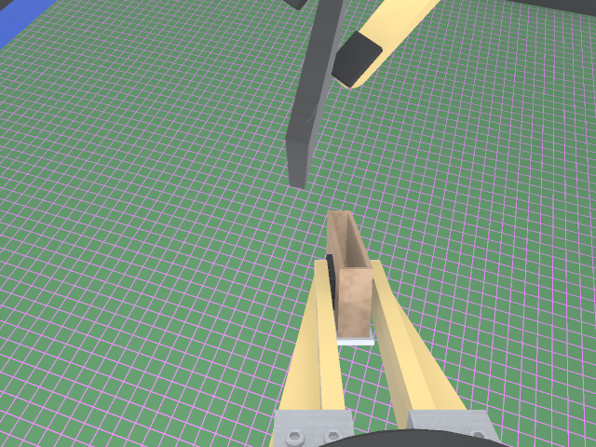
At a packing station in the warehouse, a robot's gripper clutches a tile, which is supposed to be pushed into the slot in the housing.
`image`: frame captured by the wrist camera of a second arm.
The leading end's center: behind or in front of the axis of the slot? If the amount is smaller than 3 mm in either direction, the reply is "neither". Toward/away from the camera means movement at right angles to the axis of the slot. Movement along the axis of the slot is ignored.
In front
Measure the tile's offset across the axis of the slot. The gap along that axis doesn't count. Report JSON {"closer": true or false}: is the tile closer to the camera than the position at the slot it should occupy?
{"closer": true}
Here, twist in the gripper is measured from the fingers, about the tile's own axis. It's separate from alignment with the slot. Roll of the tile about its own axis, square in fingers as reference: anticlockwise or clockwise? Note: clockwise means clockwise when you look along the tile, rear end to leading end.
Anticlockwise
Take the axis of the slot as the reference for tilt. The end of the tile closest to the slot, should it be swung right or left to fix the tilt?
It should be swung right.
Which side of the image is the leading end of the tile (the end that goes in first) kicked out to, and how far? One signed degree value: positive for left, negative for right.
12°
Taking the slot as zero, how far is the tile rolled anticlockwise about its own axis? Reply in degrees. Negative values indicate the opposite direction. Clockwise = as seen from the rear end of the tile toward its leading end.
-3
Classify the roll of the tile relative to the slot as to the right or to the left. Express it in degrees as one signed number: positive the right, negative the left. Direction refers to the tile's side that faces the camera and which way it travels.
-3
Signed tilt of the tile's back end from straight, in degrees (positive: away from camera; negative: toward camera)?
+26°
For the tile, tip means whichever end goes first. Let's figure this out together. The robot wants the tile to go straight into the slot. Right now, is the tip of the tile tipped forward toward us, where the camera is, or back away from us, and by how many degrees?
Forward toward us, 26 degrees.
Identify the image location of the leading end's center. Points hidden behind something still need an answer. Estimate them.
(296, 169)
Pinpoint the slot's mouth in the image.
(346, 234)
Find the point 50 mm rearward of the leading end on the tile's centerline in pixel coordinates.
(331, 25)
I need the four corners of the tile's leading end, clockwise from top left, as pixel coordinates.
(284, 139), (308, 144), (304, 189), (289, 185)
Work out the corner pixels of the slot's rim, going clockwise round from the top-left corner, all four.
(331, 211), (347, 211), (367, 267), (344, 267)
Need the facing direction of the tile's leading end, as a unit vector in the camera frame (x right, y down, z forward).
[-0.23, 0.97, -0.12]
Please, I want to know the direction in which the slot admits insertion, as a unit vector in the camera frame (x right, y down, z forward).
[0.00, 0.95, 0.31]
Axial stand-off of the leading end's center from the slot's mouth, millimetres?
29.1 mm
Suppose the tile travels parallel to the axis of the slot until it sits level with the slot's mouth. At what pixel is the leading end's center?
(296, 254)
